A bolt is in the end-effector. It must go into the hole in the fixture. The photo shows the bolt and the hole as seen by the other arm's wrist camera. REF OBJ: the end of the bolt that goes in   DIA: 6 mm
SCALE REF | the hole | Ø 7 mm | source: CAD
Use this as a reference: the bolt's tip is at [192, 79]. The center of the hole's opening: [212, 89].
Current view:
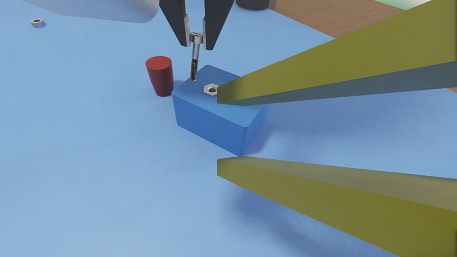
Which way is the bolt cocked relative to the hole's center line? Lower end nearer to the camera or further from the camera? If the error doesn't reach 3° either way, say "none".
Nearer
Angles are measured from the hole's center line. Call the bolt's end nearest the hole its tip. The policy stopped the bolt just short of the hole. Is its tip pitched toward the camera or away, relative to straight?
Its tip is pitched toward the camera.
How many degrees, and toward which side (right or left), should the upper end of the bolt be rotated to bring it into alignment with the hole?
9° to the left
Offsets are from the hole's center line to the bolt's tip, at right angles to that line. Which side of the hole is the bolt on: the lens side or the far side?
the lens side
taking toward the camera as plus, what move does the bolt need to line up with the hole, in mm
-3.7 mm
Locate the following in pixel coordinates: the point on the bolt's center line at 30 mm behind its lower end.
[196, 45]
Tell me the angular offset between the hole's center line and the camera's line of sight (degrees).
52°
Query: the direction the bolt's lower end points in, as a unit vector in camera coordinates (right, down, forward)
[-0.19, 0.80, 0.57]
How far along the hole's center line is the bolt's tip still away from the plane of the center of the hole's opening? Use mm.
13.7 mm
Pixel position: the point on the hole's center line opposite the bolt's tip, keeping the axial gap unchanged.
[212, 77]
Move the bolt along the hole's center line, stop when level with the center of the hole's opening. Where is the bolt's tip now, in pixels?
[193, 91]
